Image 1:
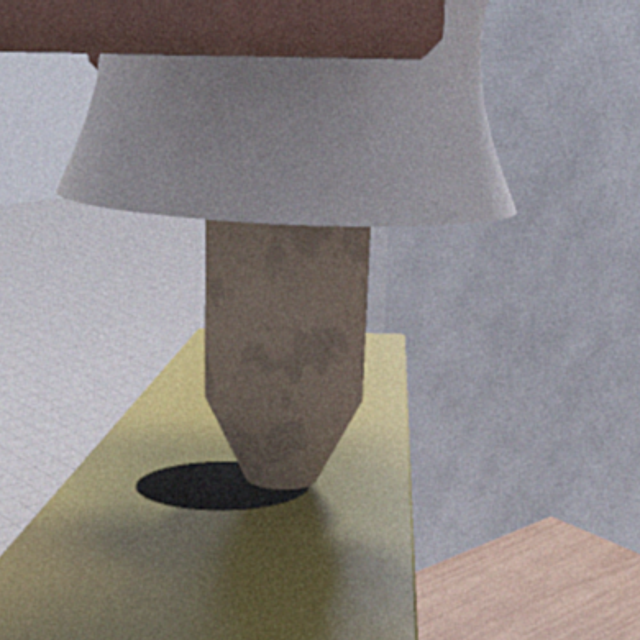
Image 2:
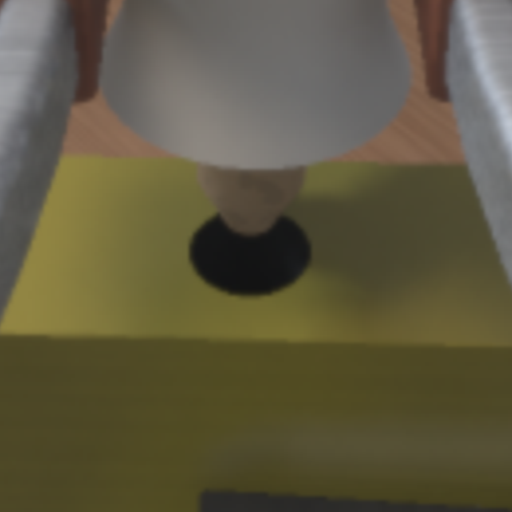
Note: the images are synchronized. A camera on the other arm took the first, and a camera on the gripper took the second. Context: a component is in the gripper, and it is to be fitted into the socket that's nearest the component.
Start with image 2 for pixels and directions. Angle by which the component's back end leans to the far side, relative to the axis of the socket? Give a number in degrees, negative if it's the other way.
1
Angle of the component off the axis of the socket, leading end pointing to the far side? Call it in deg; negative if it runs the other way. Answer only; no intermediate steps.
-1
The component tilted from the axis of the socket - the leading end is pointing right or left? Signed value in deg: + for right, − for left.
-1
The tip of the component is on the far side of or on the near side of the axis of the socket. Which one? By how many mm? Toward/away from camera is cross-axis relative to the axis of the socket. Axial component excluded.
far side, 3 mm
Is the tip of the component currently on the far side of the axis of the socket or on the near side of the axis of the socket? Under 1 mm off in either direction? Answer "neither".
far side
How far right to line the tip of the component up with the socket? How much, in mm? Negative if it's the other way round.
0
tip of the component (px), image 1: (281, 478)
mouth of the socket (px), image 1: (223, 484)
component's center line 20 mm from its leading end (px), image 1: (291, 125)
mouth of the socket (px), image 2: (250, 250)
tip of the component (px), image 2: (249, 216)
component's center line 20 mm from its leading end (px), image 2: (255, 23)
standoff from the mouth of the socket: 0 mm
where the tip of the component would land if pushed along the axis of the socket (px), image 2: (249, 220)
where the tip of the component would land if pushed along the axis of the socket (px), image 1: (281, 485)
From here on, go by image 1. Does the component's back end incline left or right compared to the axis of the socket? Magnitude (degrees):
right, 1°
